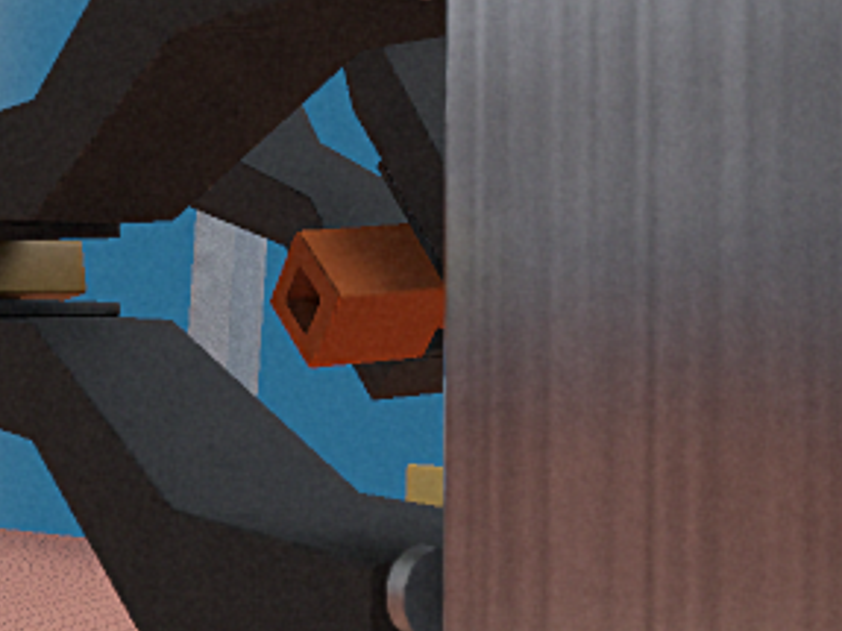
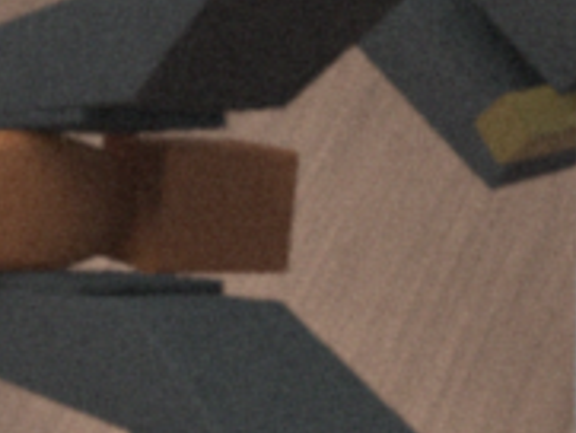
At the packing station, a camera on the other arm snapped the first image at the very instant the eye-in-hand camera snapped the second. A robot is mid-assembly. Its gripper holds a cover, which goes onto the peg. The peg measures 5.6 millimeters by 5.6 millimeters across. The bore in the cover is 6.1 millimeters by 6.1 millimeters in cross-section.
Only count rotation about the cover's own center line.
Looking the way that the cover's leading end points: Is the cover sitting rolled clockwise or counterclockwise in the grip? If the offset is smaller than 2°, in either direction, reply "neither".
Clockwise

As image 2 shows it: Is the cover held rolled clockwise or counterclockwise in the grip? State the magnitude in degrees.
7° clockwise

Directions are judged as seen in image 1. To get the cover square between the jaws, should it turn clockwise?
Yes

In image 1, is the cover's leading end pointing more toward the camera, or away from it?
Toward

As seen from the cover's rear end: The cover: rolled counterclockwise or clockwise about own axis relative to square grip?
Clockwise
